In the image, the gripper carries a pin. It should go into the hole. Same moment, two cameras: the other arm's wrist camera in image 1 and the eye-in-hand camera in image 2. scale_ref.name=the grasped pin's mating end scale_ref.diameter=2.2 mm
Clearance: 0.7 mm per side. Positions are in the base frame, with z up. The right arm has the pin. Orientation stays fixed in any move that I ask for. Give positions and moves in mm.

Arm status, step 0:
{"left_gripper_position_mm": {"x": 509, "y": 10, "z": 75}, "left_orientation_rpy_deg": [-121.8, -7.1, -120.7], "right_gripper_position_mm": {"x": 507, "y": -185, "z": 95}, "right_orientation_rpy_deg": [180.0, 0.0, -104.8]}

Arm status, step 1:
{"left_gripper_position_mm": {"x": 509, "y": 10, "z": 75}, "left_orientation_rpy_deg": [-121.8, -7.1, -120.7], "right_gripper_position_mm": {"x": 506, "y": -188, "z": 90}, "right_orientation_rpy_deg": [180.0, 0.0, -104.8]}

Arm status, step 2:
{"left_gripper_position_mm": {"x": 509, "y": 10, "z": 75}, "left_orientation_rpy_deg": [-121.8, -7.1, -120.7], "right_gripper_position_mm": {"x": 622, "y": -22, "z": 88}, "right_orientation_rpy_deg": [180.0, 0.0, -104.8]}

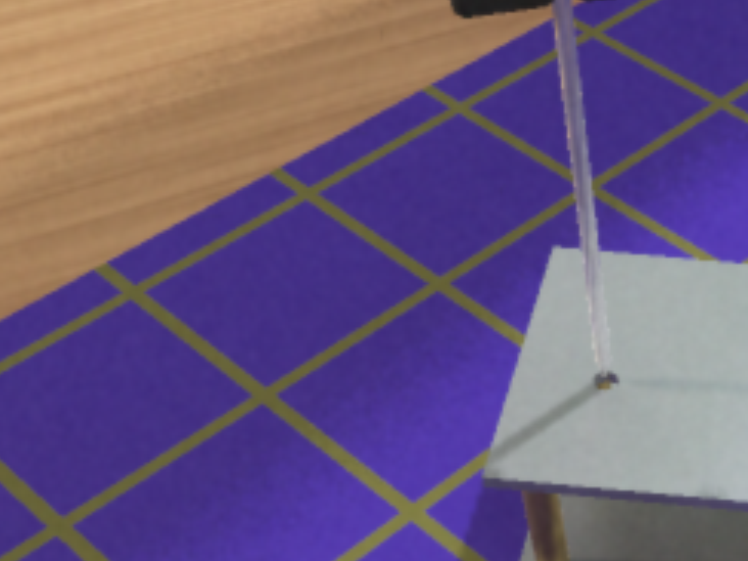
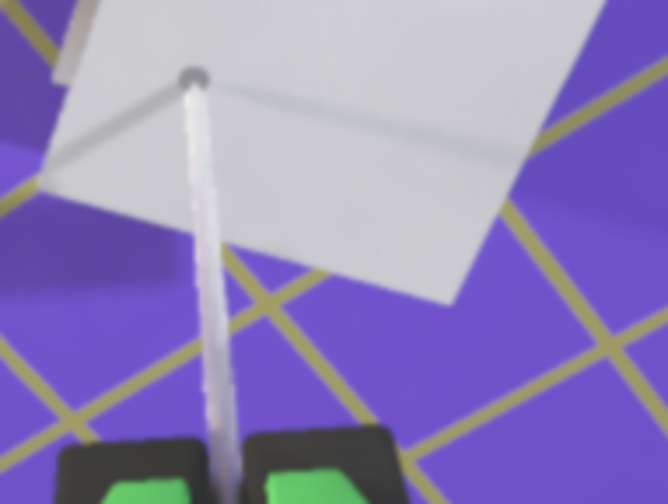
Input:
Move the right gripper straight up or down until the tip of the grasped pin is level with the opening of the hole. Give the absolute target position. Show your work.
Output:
Now at {"x": 622, "y": -22, "z": 88}
Move by {"x": 0, "y": 0, "z": -1}
x: 622 + 0 = 622
y: -22 + 0 = -22
z: 88 - 1 = 87
So: {"x": 622, "y": -22, "z": 87}

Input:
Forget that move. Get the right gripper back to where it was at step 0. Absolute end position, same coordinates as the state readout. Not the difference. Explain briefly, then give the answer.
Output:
Now at {"x": 622, "y": -22, "z": 88}
Move by {"x": -115, "y": -163, "z": 7}
x: 622 - 115 = 507
y: -22 - 163 = -185
z: 88 + 7 = 95
So: {"x": 507, "y": -185, "z": 95}

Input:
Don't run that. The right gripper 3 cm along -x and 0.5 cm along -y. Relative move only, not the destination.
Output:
{"x": -30, "y": -5, "z": 0}
